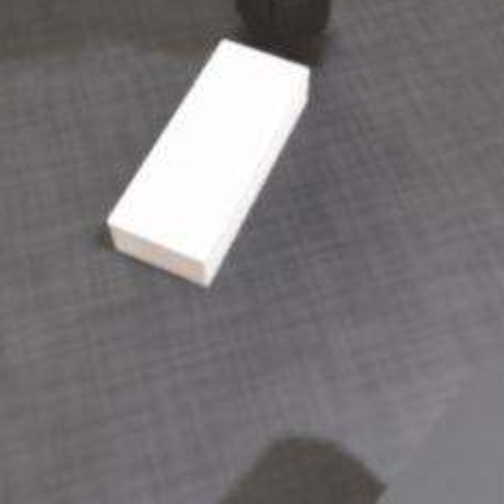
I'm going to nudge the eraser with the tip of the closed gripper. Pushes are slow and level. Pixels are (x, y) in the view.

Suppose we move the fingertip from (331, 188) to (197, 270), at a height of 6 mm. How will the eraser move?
It slides, and turns clockwise by about 20° (seen from above).
